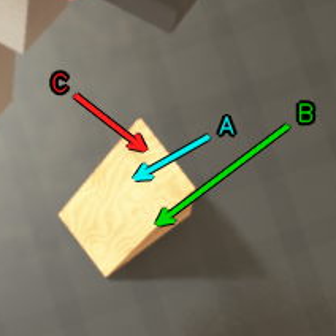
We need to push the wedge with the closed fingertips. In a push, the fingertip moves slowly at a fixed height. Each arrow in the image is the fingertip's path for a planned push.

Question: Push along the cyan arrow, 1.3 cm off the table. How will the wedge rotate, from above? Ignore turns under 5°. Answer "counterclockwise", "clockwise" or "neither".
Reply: counterclockwise
